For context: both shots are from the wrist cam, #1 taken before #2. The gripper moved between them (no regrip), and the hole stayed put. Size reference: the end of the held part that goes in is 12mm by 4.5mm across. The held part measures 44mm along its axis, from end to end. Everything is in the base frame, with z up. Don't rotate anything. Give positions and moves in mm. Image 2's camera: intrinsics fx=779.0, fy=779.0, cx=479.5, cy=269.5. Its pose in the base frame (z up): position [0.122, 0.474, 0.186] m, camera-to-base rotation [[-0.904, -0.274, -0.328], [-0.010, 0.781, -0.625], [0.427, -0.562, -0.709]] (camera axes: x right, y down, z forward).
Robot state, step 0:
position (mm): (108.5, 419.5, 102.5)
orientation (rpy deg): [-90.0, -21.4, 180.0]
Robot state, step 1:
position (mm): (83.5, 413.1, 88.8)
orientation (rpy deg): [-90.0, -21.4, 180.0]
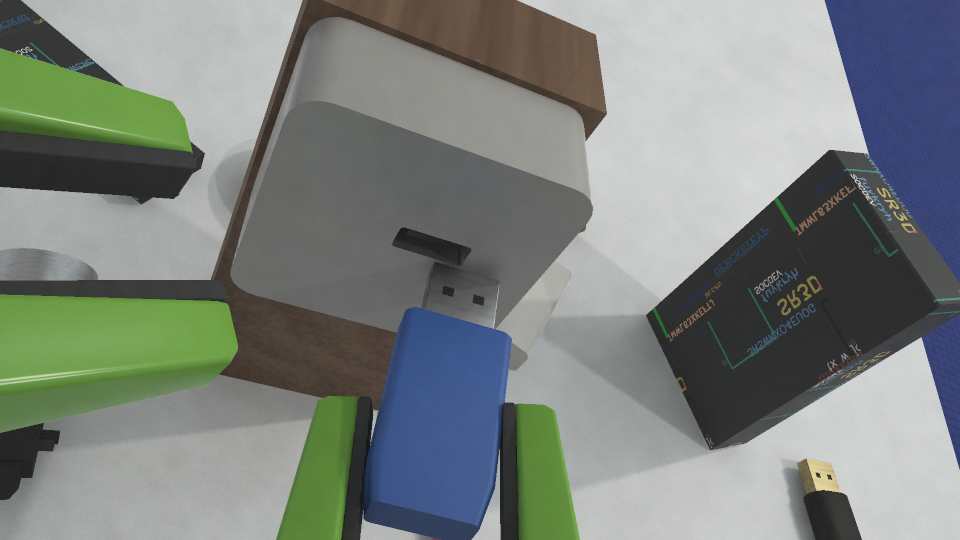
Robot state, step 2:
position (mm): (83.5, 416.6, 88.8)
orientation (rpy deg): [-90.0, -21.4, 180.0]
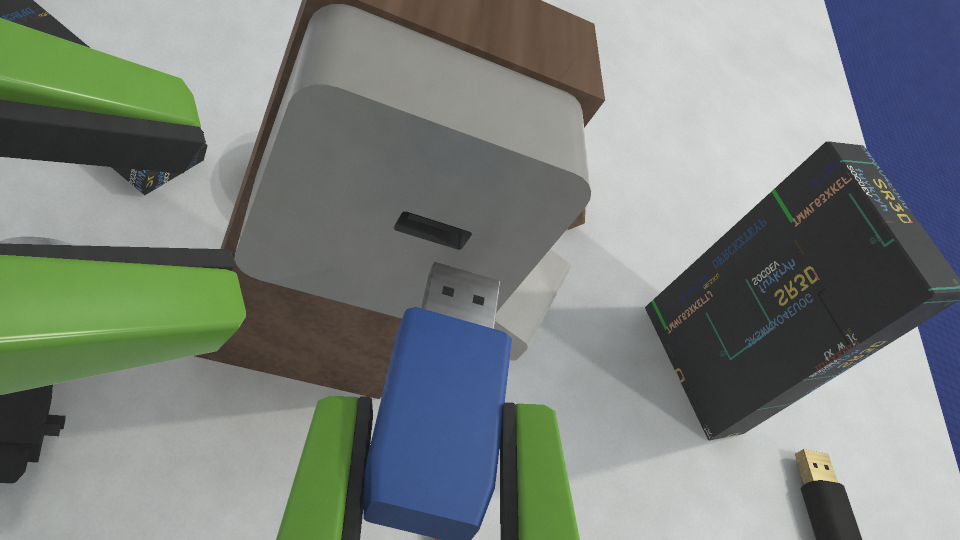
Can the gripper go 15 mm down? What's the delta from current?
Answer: (0.0, 0.0, -15.0)

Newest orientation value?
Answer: [-90.0, -21.4, 180.0]

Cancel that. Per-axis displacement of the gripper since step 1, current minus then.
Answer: (0.0, 3.5, 0.0)
